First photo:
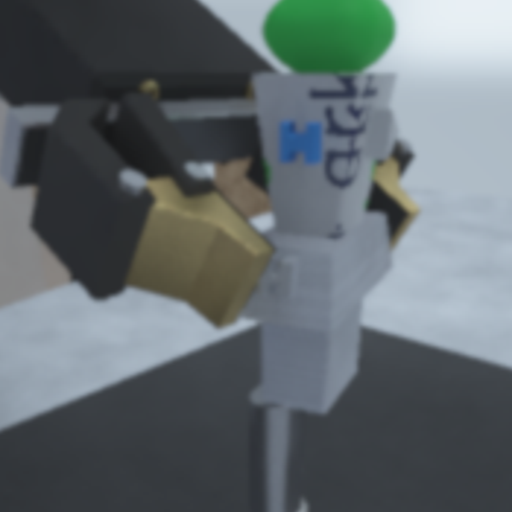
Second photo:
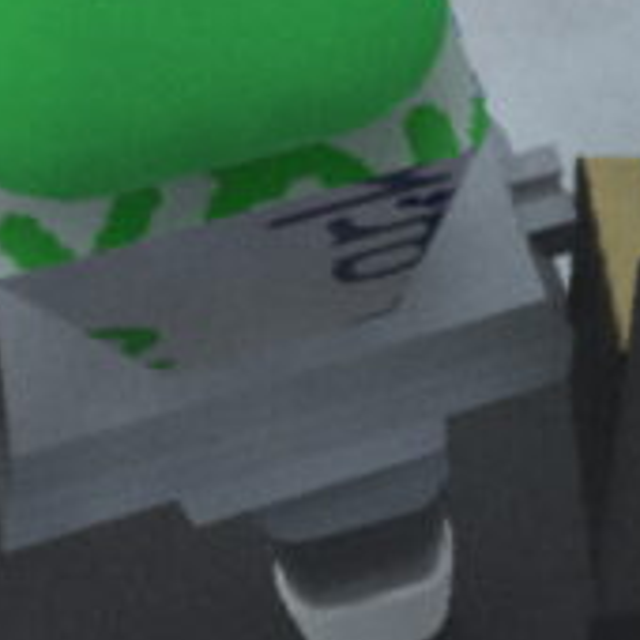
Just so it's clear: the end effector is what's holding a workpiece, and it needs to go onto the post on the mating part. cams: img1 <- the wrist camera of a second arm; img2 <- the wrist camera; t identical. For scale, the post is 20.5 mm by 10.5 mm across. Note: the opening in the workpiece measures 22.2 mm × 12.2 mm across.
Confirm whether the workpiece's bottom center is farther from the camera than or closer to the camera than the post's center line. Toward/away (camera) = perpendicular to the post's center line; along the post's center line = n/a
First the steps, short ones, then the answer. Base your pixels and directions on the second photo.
The second photo: bottom at [303, 410], post at [347, 473]
The first photo: bottom at [310, 385], post at [279, 388]
Let g be the gap along the axis, d the offset away from the second photo's camera, and s the offset to the right in the second photo
s ≈ -2.8 mm
In the second photo it looks 7.1 mm out along the axis: 0.25 g + 0.97 d + 0.04 s = 7.1
In the first photo it looks 1.1 mm out along the axis: 0.89 g - 0.17 d - 0.42 s = 1.1
Solving: g = 1.3 mm, d = 7.1 mm
Final answer: farther

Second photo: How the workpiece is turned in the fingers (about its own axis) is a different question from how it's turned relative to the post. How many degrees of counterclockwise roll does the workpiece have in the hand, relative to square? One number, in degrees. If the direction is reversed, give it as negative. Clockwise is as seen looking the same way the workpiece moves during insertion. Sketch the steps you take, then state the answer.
Across its bottom, its midline runs from [176, 448] to [425, 373]
Square in the fingers, that would run from [175, 409] to [430, 410]
So it's rolled about 17° counterclockwise
Final answer: 17

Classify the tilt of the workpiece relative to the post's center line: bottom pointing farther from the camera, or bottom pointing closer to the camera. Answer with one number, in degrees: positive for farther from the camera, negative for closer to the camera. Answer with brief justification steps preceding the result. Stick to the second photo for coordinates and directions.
Bottom at [303, 410]
50 mm back along its center line: [243, 196]
If it were straight, that would be at [243, 196]
The difference has a component of 0.0 px closer to the camera
At about 12.82 px/mm, that's 0.0 / 12.82 = 0.0 mm
Its back end leans asin(0.0 / 50) = 0° that way
Final answer: 0

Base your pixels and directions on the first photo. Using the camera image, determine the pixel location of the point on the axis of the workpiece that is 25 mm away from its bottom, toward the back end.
[316, 288]

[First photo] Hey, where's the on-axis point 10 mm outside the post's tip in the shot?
[280, 352]

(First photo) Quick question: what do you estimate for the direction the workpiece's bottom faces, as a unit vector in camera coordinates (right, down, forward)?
[0.00, 0.88, 0.47]

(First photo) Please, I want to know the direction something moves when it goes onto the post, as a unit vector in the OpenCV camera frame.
[0.00, 0.88, 0.47]

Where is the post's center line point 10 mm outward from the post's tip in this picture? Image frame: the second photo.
[342, 446]

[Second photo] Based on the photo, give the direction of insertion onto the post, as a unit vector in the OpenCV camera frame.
[-0.02, 0.54, 0.84]

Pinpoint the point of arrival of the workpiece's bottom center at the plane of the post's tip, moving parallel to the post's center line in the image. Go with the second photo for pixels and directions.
[304, 413]

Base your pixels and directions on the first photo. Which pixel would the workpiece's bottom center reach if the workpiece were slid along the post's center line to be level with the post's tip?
[310, 389]

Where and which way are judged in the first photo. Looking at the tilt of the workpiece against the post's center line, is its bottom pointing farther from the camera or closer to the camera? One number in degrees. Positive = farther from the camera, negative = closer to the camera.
0
